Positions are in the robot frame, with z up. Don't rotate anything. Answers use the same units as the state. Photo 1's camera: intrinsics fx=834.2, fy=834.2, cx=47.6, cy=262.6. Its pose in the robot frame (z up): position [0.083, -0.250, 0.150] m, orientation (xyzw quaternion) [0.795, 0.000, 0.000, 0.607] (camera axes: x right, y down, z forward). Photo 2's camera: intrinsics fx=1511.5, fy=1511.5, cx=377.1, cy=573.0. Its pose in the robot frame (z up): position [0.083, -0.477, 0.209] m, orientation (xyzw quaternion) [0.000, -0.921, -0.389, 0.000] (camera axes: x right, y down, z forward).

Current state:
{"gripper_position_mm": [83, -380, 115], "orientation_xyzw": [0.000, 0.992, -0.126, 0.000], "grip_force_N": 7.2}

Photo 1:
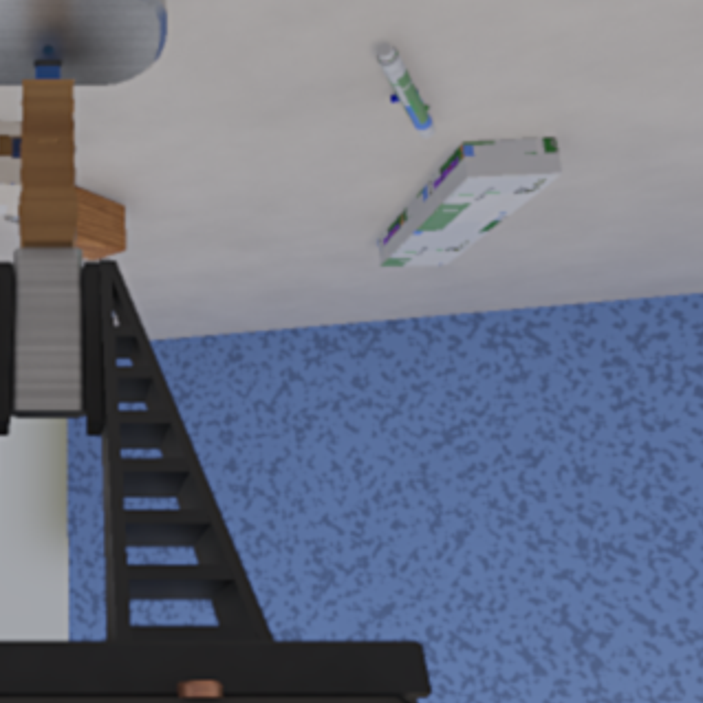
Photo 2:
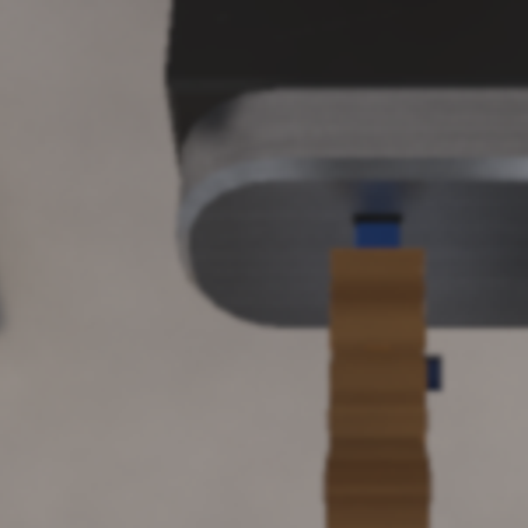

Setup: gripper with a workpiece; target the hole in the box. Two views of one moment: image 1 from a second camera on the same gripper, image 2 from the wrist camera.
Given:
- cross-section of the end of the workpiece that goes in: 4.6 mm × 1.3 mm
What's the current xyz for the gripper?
[83, -380, 115]
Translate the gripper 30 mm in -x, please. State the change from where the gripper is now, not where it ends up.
[-30, 0, 0]
